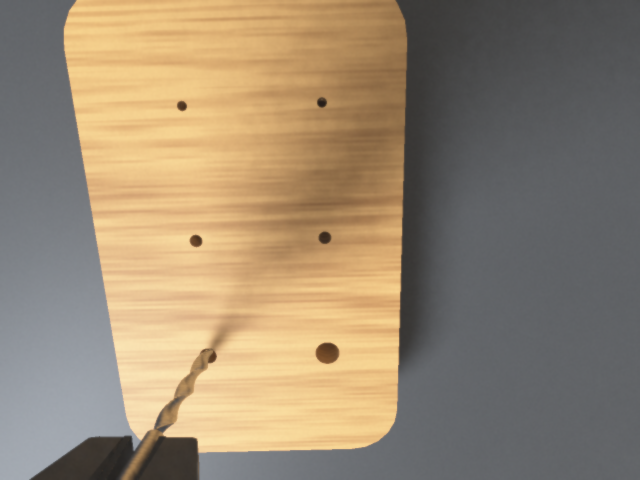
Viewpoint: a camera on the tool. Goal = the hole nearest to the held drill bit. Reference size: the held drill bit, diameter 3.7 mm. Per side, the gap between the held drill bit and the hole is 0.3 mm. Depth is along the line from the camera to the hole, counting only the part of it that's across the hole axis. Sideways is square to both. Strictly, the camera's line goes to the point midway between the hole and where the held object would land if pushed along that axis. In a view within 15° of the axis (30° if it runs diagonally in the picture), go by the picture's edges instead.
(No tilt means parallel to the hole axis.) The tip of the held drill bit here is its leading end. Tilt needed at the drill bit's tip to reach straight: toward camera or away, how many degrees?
Away, 2°

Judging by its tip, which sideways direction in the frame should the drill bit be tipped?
Left

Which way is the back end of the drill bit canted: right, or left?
It's canted left.

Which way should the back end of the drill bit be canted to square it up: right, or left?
It should be canted right.

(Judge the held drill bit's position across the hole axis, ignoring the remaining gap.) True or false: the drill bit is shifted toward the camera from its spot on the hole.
True

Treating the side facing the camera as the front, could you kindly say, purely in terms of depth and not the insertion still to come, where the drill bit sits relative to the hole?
In front of it

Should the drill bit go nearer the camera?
No
